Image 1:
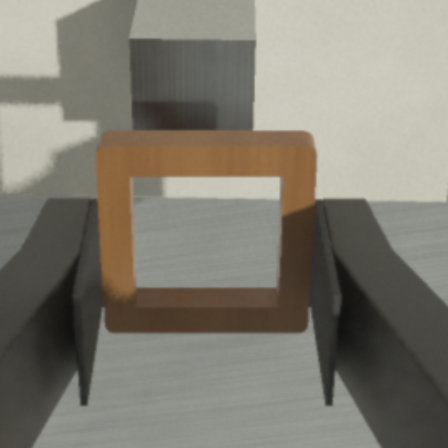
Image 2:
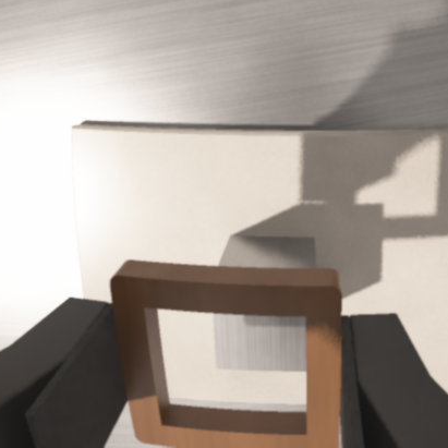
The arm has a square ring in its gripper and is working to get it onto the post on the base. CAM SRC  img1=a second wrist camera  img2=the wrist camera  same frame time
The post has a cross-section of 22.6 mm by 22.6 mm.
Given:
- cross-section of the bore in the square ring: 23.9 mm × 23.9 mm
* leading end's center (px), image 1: (206, 225)

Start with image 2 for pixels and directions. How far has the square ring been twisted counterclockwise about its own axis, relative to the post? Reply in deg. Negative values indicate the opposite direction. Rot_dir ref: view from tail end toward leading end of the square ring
0

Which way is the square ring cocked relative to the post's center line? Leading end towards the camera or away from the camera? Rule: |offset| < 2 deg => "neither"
towards
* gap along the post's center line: 28.6 mm

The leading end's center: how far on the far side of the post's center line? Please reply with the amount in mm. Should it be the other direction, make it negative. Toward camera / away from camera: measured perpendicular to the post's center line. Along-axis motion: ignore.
-9.2

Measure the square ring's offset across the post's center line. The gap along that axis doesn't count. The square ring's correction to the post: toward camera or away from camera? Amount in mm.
Away from camera, 9.2 mm.
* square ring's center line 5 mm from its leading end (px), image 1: (206, 240)
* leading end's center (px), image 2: (233, 356)
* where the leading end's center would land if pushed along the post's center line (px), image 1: (210, 147)
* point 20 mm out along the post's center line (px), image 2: (258, 377)
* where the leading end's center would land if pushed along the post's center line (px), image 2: (248, 288)
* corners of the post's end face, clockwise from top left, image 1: (129, 38), (256, 40), (252, 154), (133, 152)
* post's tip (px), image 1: (192, 98)

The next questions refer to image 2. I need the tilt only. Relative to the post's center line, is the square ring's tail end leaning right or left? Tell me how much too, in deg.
1 deg left
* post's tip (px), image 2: (265, 329)
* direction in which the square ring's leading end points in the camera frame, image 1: [0.00, -0.50, 0.87]
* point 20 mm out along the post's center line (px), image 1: (188, 148)
